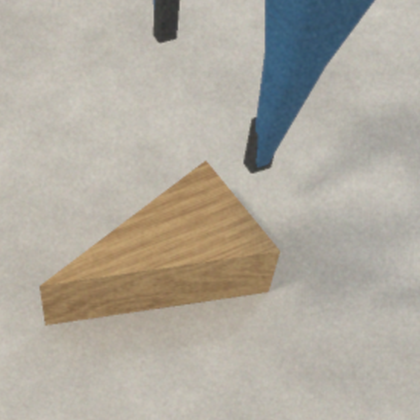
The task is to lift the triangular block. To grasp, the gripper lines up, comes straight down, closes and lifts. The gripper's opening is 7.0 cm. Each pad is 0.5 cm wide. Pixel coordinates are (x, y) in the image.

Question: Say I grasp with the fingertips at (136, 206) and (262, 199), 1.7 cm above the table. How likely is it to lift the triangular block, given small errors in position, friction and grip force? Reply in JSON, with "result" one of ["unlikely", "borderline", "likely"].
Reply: {"result": "borderline"}
